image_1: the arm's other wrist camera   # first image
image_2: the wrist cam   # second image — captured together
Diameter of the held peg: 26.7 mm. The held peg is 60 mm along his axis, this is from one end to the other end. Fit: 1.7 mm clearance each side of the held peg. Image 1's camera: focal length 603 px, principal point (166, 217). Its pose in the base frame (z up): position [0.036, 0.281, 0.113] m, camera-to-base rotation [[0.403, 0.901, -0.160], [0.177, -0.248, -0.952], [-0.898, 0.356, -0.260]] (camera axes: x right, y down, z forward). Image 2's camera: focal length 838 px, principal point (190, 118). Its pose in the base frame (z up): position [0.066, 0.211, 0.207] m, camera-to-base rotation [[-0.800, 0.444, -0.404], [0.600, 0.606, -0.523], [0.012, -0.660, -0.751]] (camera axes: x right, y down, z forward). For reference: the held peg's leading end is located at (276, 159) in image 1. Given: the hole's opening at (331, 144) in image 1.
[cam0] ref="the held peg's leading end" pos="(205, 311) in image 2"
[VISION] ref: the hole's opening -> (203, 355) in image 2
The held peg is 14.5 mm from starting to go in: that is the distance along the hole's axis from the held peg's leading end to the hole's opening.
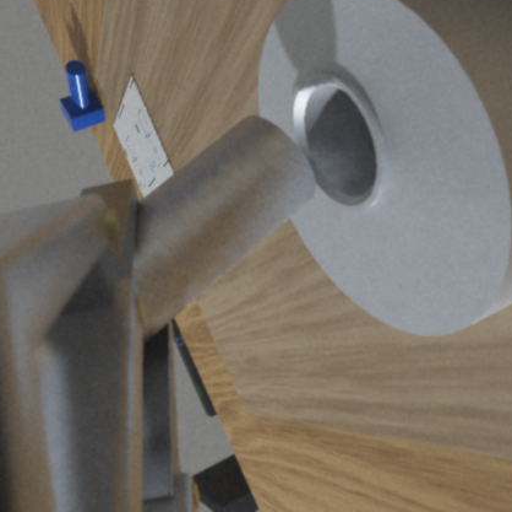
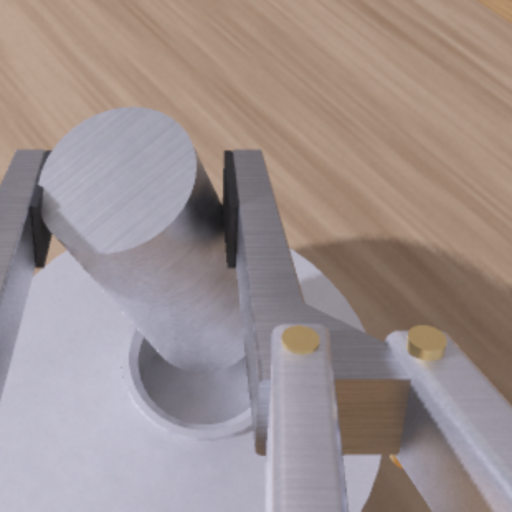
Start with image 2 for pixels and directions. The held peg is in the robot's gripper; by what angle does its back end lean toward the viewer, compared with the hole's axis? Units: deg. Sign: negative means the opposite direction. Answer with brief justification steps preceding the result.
Tip at (205, 311)
50 mm back along its center line: (135, 205)
If it were straight, that would be at (213, 169)
The difference has a component of 32.3 px toward the viewer
At about 4.73 px/mm, that's 32.3 / 4.73 = 6.8 mm
Its back end leans asin(6.8 / 50) = 8° that way, so its tip points away from the viewer
So: 8

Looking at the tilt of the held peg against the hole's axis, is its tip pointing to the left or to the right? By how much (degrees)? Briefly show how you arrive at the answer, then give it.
Tip at (205, 311)
50 mm back along its center line: (135, 205)
If it were straight, that would be at (213, 169)
The difference has a component of 75.6 px to the left
At about 5.86 px/mm, that's 75.6 / 5.86 = 12.9 mm
Its back end leans asin(12.9 / 50) = 15° that way, so its tip points to the right
So: right, 15 degrees

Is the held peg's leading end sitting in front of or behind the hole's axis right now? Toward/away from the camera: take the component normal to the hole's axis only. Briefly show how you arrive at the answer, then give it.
Image 2: tip at (205, 311), hole at (203, 355)
Image 1: tip at (276, 159), hole at (331, 144)
Let g be the gap along the axis, d the offset away from image 2's camera, and s the offset to the right in image 2
s ≈ 0.0 mm
In image 2 it looks 9.3 mm out along the axis: 0.43 g + 0.9 d = 9.3
In image 1 it looks 13.9 mm out along the axis: 0.85 g + 0.46 d - 0.26 s = 13.9
Solving: g = 14.5 mm, d = 3.4 mm
So: behind
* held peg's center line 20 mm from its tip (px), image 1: (219, 206)
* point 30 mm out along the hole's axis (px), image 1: (230, 184)
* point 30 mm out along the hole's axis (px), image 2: (207, 288)
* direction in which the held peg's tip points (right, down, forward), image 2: [0.25, 0.54, 0.80]
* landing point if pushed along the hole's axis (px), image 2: (204, 342)
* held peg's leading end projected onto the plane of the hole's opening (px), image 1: (323, 140)

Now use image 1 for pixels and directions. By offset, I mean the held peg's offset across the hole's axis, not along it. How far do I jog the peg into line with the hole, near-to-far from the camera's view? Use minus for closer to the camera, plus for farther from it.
-2.9 mm

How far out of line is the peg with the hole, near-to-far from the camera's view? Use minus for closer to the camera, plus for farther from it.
+2.9 mm
